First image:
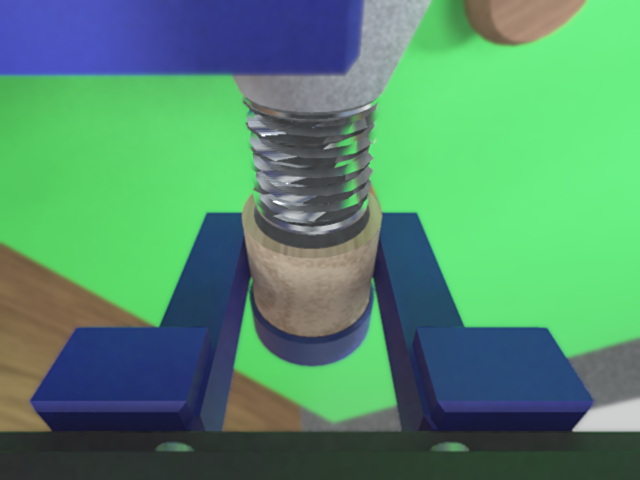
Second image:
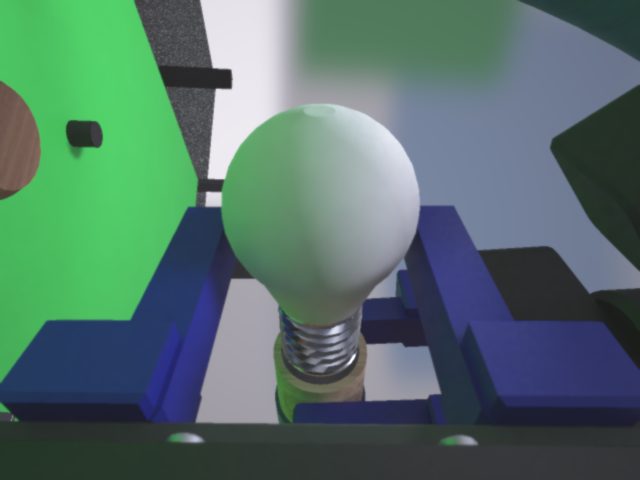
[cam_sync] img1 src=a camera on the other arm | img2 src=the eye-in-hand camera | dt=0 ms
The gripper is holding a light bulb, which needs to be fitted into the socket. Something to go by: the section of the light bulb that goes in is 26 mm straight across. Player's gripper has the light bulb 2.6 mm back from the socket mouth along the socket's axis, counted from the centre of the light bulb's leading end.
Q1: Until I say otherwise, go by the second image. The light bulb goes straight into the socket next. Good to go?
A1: Yes. It's lined up and straight, so push it straight in.

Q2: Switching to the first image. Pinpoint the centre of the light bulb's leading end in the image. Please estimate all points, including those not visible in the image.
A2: (311, 200)

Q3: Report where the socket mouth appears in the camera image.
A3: (311, 209)

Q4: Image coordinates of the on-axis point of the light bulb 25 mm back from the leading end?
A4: (311, 88)

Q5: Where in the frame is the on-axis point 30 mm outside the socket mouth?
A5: (311, 74)

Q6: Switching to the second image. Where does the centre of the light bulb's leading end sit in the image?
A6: (320, 344)

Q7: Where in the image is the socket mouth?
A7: (320, 348)

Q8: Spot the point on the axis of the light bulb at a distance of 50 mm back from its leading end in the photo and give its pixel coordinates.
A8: (319, 223)

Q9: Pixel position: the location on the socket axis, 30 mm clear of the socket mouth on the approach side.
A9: (320, 286)

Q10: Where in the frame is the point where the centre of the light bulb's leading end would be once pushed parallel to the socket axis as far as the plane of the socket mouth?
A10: (320, 348)

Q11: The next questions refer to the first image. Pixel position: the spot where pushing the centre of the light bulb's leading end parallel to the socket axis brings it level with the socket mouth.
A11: (311, 209)
